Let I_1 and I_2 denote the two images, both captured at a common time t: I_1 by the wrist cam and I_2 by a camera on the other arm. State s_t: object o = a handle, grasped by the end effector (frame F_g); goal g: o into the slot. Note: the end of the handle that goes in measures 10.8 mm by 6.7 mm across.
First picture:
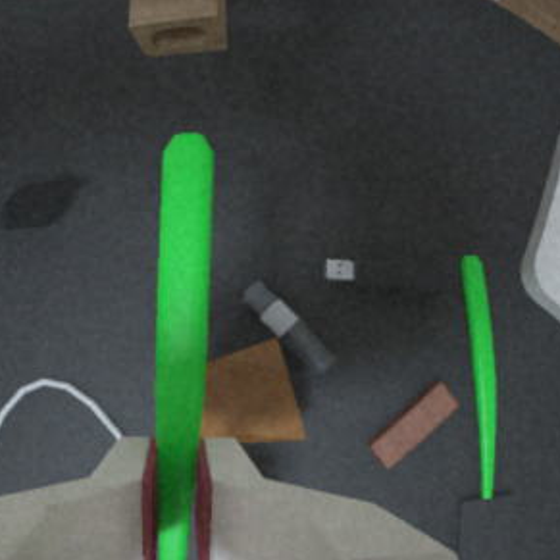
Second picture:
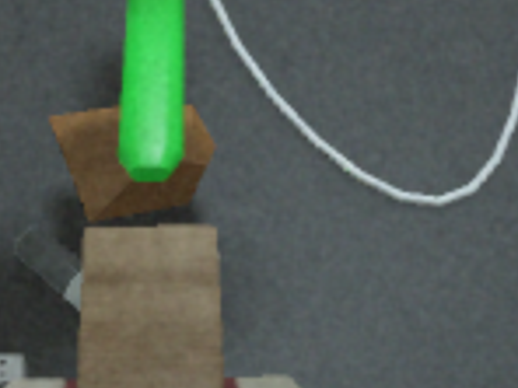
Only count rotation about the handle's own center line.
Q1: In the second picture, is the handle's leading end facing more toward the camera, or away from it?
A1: toward
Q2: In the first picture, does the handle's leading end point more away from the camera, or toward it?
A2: away
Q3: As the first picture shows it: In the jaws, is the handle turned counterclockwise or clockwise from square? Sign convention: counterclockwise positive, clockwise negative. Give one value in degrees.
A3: 13
